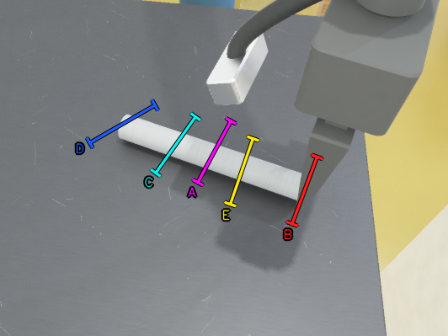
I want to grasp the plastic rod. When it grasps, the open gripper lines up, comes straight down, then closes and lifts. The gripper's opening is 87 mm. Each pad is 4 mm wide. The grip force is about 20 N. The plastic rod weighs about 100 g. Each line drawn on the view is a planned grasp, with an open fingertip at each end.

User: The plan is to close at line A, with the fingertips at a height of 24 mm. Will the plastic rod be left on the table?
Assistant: Yes.
